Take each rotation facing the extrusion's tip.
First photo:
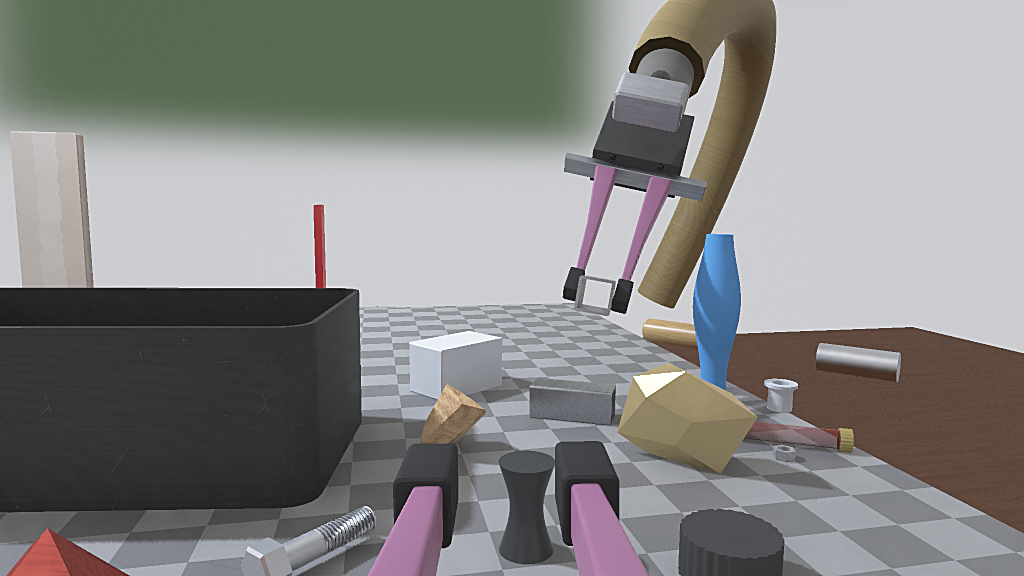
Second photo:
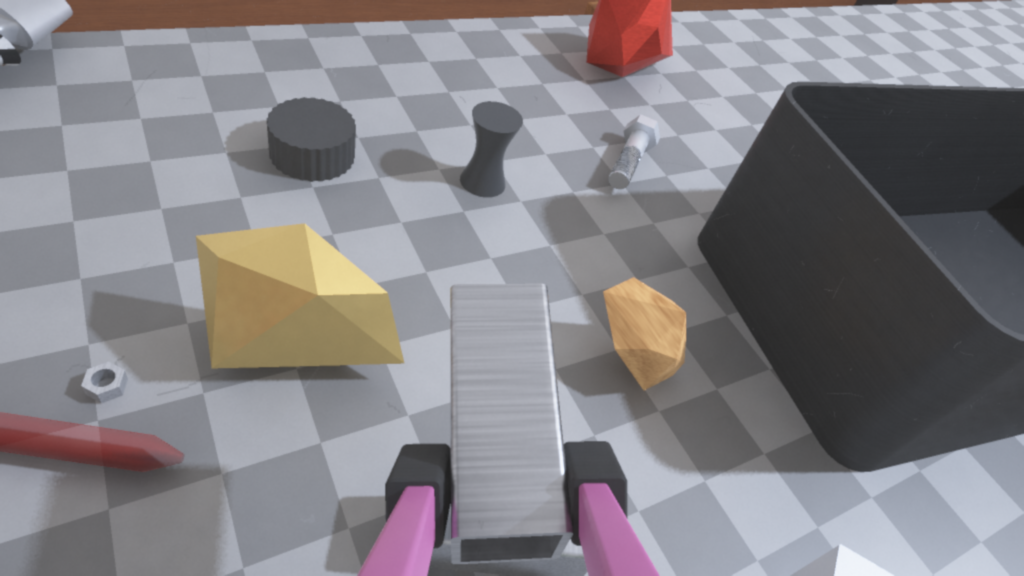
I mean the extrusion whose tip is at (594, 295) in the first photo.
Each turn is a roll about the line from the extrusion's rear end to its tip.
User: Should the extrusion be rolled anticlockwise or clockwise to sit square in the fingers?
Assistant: clockwise

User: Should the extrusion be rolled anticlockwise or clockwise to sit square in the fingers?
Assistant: clockwise
